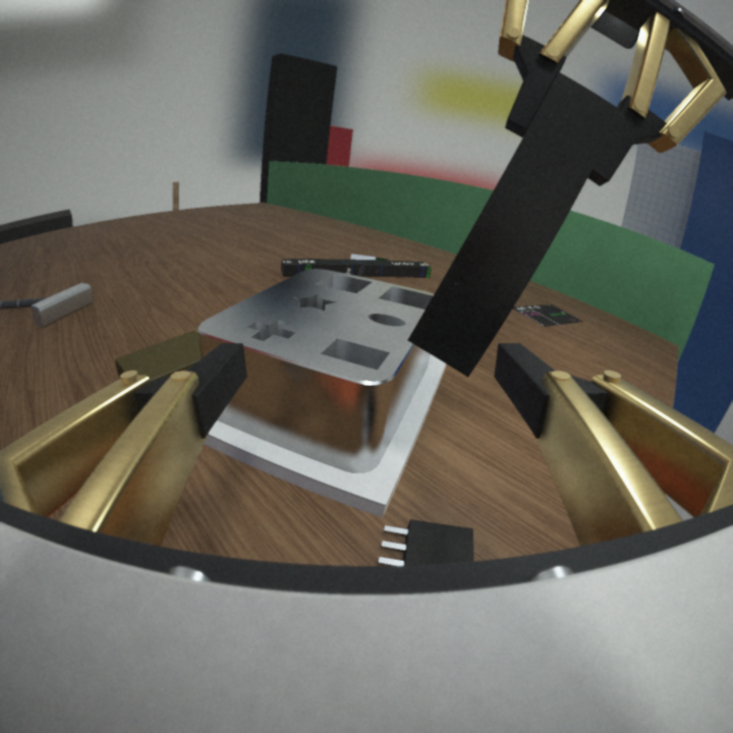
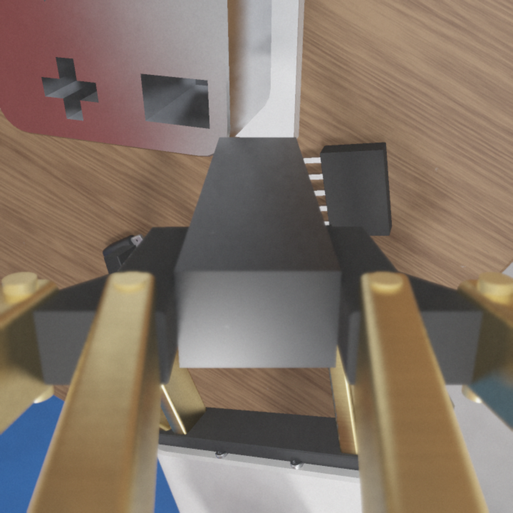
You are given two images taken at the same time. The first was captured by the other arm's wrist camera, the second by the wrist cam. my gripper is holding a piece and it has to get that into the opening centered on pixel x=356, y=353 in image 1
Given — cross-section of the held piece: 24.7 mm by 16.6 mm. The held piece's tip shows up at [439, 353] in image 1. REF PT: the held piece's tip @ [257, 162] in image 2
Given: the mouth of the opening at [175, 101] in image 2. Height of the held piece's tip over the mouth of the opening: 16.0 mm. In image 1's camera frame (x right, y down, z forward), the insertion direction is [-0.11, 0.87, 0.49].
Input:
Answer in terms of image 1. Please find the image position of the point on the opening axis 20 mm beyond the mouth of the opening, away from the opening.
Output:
[360, 309]

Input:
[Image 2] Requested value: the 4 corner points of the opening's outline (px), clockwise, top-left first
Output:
[140, 73], [207, 80], [209, 128], [145, 121]

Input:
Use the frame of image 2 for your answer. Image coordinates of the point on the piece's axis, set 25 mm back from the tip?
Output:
[257, 181]

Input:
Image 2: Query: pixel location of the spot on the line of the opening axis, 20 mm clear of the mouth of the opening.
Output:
[149, 120]

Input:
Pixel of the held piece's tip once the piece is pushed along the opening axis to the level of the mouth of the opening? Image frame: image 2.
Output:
[271, 144]

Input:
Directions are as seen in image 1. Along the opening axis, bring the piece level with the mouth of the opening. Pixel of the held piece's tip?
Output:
[431, 389]

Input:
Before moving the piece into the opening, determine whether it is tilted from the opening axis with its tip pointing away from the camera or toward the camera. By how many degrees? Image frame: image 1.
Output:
8° toward

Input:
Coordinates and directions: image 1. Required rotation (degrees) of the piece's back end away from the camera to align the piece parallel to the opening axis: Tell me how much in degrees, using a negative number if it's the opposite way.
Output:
-8

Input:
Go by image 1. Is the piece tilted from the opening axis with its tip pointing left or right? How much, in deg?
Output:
20° left

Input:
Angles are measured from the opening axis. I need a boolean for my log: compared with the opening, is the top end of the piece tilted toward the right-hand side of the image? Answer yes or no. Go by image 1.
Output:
yes

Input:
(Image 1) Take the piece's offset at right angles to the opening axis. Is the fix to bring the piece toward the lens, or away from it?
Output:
Away from the lens, 19.1 mm.

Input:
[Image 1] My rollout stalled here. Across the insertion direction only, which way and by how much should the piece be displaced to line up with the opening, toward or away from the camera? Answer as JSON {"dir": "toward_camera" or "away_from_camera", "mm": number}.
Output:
{"dir": "away_from_camera", "mm": 19.1}

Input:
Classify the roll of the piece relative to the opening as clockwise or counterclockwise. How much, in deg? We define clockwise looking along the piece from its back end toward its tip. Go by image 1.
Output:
2° counterclockwise

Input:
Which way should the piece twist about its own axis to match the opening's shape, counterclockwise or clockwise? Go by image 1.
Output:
clockwise
